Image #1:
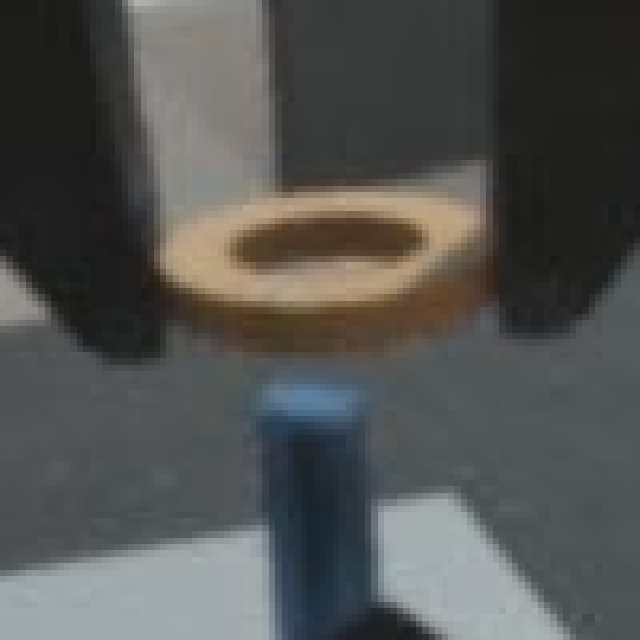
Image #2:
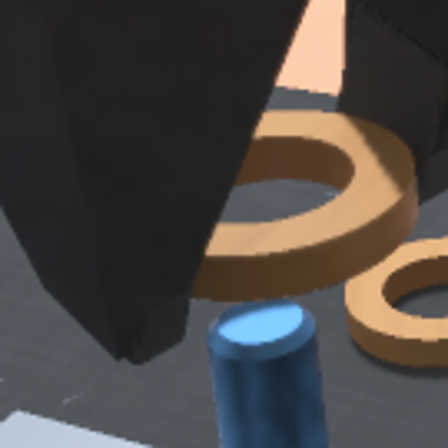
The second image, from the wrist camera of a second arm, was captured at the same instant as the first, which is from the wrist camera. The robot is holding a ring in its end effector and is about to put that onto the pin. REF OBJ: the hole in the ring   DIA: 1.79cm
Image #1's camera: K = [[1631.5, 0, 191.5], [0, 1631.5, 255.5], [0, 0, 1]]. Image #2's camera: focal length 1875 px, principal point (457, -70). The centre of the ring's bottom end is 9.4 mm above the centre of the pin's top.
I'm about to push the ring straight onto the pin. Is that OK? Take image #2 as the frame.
Yes. It's lined up and straight, so guide it straight on.
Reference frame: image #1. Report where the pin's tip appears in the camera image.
(311, 393)
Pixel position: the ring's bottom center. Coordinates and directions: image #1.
(329, 294)
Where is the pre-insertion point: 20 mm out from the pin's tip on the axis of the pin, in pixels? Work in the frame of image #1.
(296, 182)
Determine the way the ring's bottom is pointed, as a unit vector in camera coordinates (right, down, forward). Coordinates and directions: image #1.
[0.09, 0.94, 0.32]
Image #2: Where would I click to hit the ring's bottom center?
(266, 223)
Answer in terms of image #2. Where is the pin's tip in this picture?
(260, 319)
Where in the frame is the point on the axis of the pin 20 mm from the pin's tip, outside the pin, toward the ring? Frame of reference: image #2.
(237, 132)
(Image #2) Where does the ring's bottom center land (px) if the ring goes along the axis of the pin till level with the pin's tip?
(276, 309)
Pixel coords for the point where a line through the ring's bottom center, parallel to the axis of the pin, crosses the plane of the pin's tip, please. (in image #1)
(336, 391)
